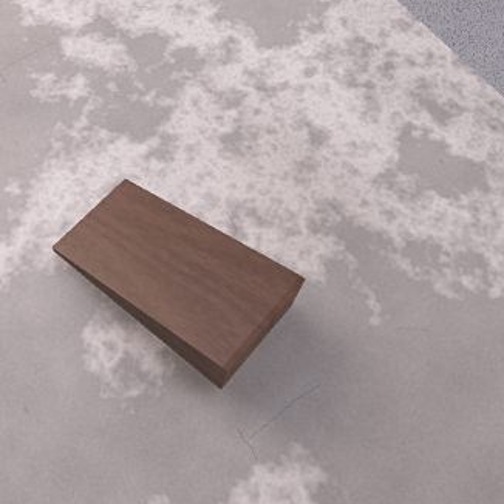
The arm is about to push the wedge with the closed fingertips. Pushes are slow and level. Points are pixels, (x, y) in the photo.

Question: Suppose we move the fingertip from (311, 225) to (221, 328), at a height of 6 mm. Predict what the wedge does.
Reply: It slides, and turns clockwise by about 25° (seen from above).
